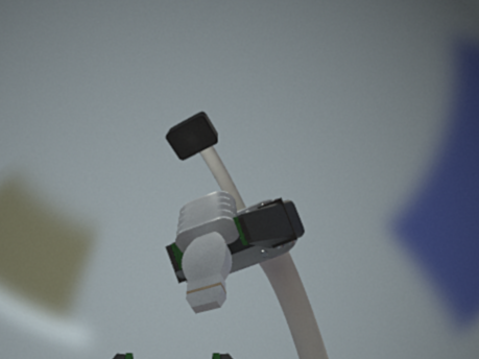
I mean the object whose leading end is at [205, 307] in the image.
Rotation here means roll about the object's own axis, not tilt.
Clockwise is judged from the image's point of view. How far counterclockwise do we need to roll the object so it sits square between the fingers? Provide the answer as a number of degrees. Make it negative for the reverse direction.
5
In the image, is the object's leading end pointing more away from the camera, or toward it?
Toward
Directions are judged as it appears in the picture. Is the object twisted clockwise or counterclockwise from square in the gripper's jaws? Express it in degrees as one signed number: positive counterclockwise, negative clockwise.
-5
